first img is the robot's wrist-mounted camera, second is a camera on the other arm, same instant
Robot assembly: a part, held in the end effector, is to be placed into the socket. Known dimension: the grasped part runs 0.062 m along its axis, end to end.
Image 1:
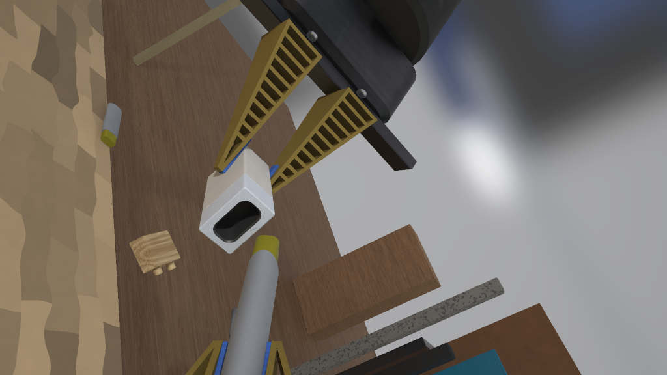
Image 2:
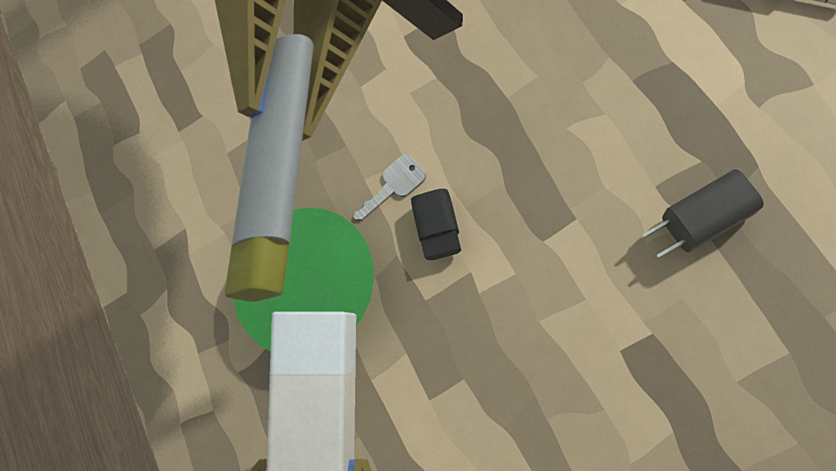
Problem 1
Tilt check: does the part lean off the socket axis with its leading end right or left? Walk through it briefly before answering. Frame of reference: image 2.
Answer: Leading end at (252, 295)
50 mm back along its center line: (280, 96)
If it were straight, that would be at (261, 78)
The difference has a component of 18.5 px right
At about 4.31 px/mm, that's 18.5 / 4.31 = 4.3 mm
Its tail end leans asin(4.3 / 50) = 5° that way, so its leading end points left
Answer: Left
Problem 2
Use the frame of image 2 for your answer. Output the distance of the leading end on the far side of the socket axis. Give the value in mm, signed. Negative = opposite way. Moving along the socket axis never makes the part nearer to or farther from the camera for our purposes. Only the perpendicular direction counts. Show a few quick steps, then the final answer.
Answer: Image 2: leading end at (252, 295), socket at (317, 312)
Image 1: leading end at (266, 253), socket at (237, 222)
Let g be the gap along the axis, d the offset away from image 2's camera, and s the offset to the right in image 2
s ≈ -14.0 mm
In image 2 it looks 3.8 mm out along the axis: 1.0 g - 0.01 d = 3.8
In image 1 it looks 10.6 mm out along the axis: 0.47 g + 0.76 d - 0.45 s = 10.6
Solving: g = 3.8 mm, d = 3.3 mm
Answer: 3.3
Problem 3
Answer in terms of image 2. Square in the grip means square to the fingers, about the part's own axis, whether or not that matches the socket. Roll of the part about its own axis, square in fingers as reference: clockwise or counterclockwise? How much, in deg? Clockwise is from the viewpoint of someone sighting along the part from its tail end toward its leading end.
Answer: Clockwise, 7 degrees
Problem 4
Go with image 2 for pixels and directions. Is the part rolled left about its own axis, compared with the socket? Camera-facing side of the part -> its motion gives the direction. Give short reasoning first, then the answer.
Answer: Across its leading end, its midline runs from (236, 291) to (268, 298)
Matched to the socket, that would run from (235, 294) to (270, 296)
So it's rolled about 42° right
Answer: No
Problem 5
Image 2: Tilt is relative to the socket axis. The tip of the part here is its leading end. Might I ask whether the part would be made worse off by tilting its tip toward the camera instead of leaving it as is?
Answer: Yes
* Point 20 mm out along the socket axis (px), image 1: (236, 252)
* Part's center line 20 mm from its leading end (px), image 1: (259, 291)
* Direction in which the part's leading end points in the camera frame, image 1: [0.00, -0.48, 0.88]
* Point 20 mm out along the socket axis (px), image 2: (319, 222)
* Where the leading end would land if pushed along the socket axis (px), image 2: (252, 312)
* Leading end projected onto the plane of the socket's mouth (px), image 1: (266, 247)
